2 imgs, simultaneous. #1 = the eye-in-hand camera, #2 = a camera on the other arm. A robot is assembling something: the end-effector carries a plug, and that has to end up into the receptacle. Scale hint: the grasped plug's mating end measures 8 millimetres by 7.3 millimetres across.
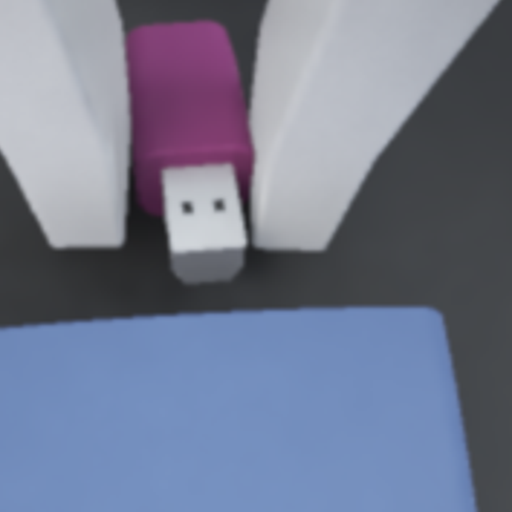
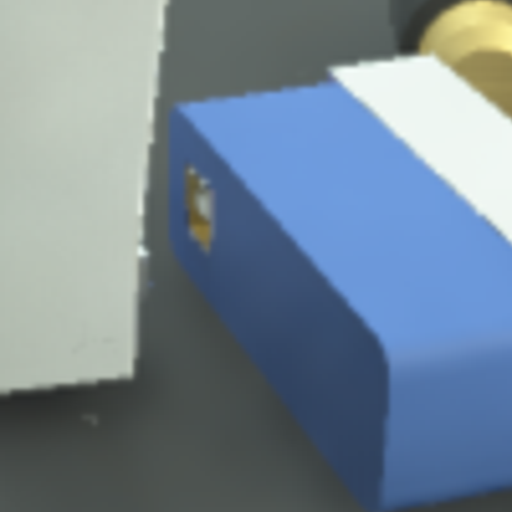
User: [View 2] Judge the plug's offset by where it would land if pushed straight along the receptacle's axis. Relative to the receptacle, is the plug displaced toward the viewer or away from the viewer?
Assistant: Toward the viewer
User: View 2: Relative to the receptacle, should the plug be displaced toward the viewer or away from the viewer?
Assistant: Away from the viewer
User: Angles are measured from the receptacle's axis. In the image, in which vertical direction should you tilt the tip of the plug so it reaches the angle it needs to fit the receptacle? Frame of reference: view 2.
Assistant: Down
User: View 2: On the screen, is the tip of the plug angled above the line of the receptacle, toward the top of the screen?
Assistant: Yes
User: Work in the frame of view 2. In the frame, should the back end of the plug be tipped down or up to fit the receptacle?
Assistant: up
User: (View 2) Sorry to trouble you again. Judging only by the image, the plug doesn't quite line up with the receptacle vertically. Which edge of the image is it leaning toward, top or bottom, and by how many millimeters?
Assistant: Bottom, 5.7 mm
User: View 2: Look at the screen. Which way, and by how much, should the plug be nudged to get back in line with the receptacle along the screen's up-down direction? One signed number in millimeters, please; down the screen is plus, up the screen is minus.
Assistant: -5.7 mm
